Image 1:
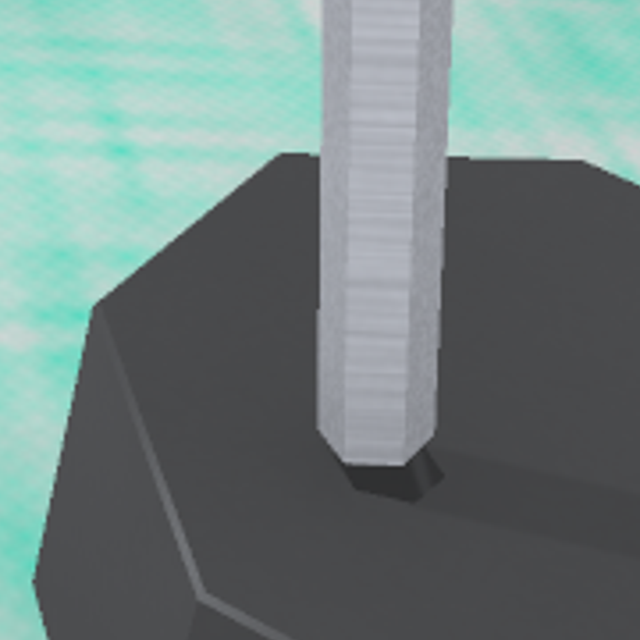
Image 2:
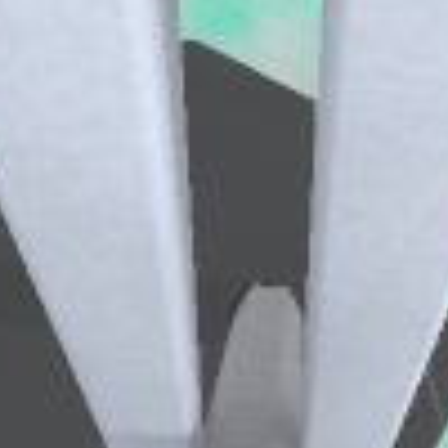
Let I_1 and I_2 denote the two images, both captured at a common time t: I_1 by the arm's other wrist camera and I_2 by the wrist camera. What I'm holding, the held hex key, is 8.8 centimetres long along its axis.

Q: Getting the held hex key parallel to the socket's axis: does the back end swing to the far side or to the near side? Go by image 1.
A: Far side
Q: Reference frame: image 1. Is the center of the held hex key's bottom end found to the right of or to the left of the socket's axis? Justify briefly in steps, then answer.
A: Tip at (375, 437), socket at (387, 463)
Gap along the axis ≈ 2.1 mm
Pushed straight in, it lands at (367, 463)
Its miss has a component of 18.7 px left
Scale that way ≈ 16.26 px/mm
Offset = 18.7 / 16.26 = 1.2 mm
Answer: Left
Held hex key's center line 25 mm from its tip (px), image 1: (385, 77)
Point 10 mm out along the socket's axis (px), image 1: (427, 334)
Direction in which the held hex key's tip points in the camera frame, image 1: [-0.02, 0.89, 0.46]
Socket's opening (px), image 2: (262, 317)
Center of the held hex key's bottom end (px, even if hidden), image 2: (269, 316)
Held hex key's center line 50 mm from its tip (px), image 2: (252, 435)
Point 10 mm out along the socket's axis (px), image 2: (237, 334)
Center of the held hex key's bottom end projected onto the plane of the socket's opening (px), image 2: (273, 313)
